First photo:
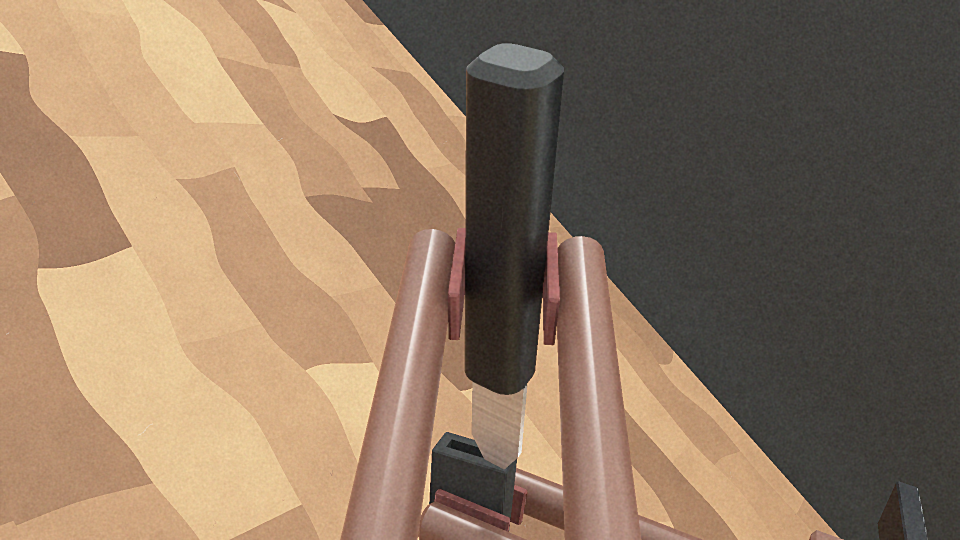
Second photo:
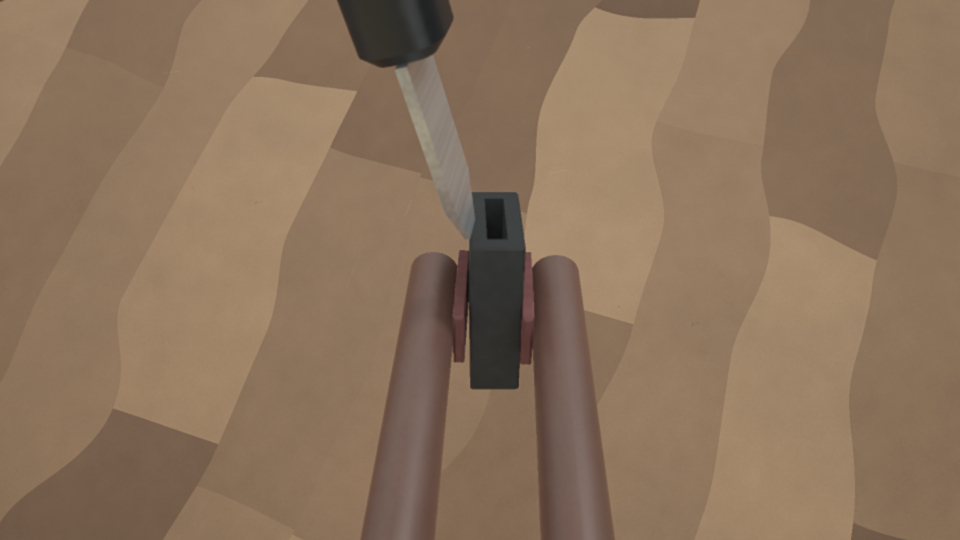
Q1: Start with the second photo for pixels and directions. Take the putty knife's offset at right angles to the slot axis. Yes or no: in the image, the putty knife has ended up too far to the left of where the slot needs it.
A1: Yes
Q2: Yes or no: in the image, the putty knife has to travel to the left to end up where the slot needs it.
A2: No
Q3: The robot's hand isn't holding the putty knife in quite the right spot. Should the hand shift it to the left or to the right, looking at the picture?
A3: It should shift it to the right.
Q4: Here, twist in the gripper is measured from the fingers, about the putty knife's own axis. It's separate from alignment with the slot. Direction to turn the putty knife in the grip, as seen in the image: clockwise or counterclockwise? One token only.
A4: counterclockwise
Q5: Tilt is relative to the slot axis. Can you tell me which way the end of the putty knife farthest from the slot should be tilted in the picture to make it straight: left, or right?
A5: Right
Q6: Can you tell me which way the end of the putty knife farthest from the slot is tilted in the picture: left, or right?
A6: Left
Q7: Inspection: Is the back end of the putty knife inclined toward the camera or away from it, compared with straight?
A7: The back end is inclined 3° toward the camera.
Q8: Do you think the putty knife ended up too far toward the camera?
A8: Yes
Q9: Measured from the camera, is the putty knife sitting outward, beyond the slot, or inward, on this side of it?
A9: Inward
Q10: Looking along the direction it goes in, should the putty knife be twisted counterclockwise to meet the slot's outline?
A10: Yes.
